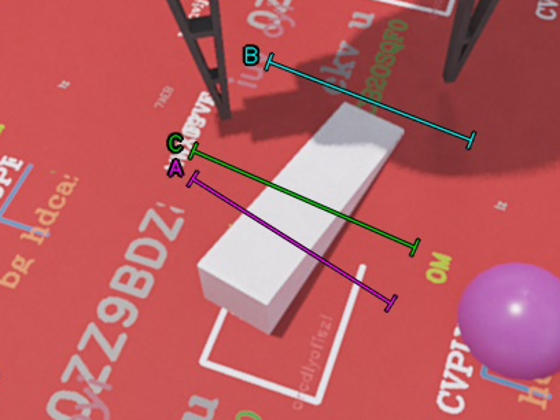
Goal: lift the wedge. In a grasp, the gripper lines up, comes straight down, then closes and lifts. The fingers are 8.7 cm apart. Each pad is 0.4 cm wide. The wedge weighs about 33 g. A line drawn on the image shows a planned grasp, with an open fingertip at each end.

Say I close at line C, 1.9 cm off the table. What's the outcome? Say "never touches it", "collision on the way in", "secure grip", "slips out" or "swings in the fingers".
never touches it
